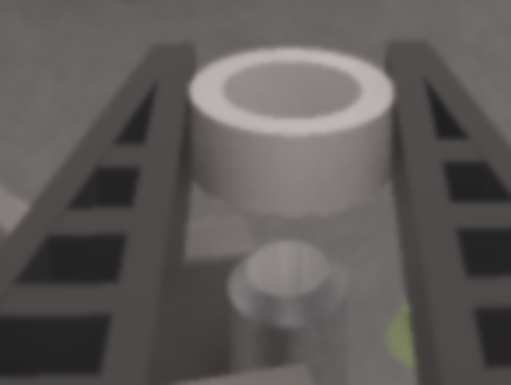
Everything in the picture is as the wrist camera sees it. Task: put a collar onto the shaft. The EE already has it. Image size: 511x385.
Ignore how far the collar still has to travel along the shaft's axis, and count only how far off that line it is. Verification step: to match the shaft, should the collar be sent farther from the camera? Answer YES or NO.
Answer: YES
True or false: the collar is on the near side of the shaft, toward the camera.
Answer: True
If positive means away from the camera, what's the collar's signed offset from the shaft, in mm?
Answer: -1.7 mm
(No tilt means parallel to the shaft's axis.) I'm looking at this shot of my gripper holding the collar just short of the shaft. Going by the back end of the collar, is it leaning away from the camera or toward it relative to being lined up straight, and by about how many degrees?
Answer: Away from the camera, 7°
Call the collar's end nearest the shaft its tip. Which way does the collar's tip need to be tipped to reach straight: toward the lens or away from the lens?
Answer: Away from the lens, by 7°.
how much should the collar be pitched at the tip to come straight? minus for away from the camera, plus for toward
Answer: -7°
